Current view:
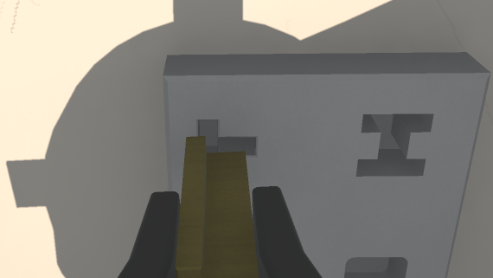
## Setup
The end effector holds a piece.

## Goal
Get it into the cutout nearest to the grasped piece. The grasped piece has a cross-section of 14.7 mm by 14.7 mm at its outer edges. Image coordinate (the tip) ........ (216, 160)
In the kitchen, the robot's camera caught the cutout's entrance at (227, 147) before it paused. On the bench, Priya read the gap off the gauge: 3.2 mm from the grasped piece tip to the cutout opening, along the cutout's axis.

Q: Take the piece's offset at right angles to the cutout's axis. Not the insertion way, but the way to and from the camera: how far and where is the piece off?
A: 2.1 mm too far from the camera
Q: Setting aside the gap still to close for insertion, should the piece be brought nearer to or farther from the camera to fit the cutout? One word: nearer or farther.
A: nearer
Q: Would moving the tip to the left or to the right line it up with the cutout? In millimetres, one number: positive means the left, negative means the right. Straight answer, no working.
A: -2.7
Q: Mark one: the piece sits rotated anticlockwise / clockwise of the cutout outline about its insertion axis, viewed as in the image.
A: anticlockwise
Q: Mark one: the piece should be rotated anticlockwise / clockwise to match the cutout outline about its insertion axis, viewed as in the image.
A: clockwise
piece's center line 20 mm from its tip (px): (217, 200)
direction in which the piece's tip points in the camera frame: [0.00, -0.49, 0.87]
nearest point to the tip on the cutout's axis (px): (227, 152)
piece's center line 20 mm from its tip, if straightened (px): (217, 200)
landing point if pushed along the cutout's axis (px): (216, 155)
